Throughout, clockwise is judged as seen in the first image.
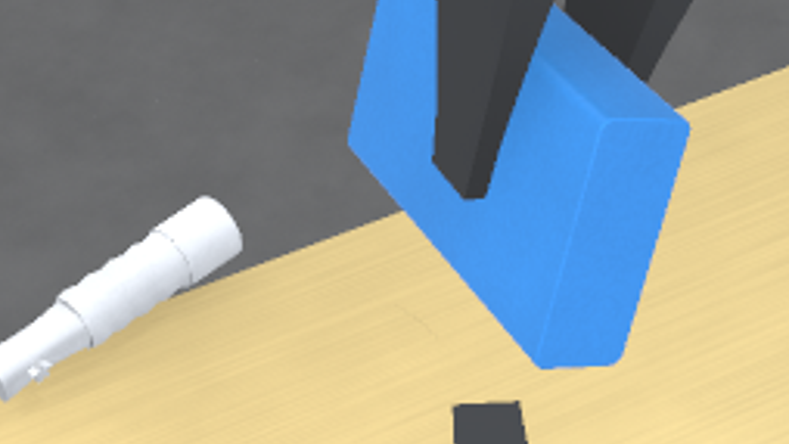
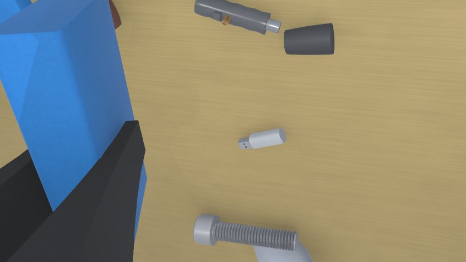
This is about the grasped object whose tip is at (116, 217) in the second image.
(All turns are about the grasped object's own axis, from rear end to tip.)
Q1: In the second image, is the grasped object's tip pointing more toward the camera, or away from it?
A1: Away
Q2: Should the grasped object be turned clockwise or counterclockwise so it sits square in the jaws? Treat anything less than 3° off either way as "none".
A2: Counterclockwise
